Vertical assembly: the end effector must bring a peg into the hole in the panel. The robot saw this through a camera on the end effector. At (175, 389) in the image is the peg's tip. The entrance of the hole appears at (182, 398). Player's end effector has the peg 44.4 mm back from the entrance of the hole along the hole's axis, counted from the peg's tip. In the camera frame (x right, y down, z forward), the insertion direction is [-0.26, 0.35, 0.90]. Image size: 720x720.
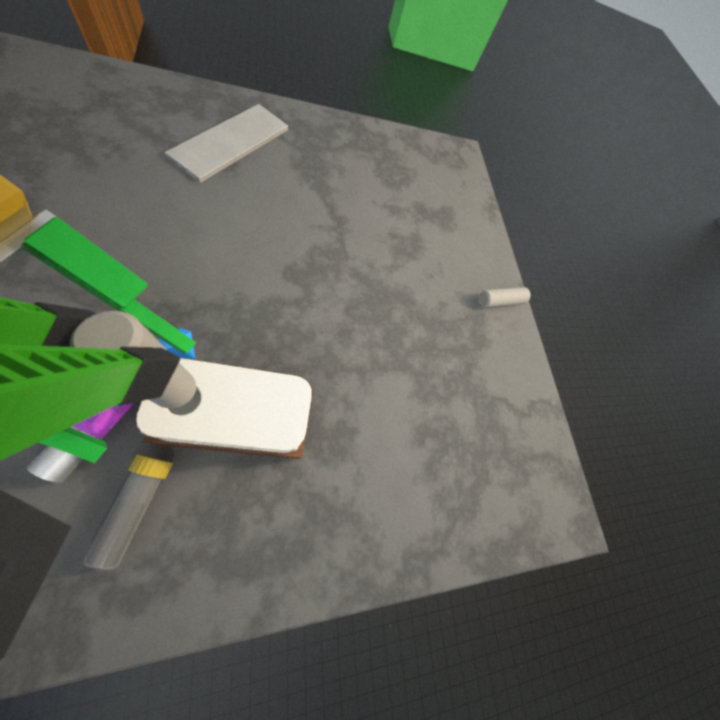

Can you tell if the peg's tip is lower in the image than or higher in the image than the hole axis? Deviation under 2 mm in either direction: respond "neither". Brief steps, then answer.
Tip at (175, 389), hole at (182, 398)
Gap along the axis ≈ 44.4 mm
Pushed straight in, it lands at (196, 406)
Its miss has a component of 7.6 px toward the bottom of the picture
Scale that way ≈ 1.58 px/mm
Offset = 7.6 / 1.58 = 4.8 mm
So: Lower
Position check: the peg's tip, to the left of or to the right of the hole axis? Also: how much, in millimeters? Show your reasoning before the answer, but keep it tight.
Tip at (175, 389), hole at (182, 398)
Gap along the axis ≈ 44.4 mm
Pushed straight in, it lands at (196, 406)
Its miss has a component of 15.4 px to the right
Scale that way ≈ 1.73 px/mm
Offset = 15.4 / 1.73 = 8.9 mm
So: Right, 8.9 mm
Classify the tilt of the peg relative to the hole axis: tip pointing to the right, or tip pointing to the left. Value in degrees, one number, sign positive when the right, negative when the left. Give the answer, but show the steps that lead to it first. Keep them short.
Tip at (175, 389)
50 mm back along its center line: (124, 351)
If it were straight, that would be at (133, 355)
The difference has a component of 9.8 px to the left
At about 3.2 px/mm, that's 9.8 / 3.2 = 3.1 mm
Its upper end leans asin(3.1 / 50) = 4° that way, so its tip points to the right
So: 4
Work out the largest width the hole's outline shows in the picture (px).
38 px
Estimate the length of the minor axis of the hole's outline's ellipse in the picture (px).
31 px
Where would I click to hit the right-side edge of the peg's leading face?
(192, 390)
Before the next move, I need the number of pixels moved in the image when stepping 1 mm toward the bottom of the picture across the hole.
1.6
